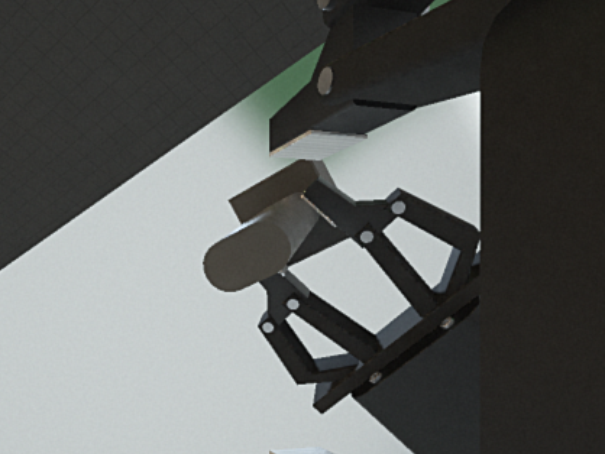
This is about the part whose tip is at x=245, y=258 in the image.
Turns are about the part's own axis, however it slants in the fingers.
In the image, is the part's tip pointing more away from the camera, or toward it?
Toward
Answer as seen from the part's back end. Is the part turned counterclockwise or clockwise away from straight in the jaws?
Counterclockwise
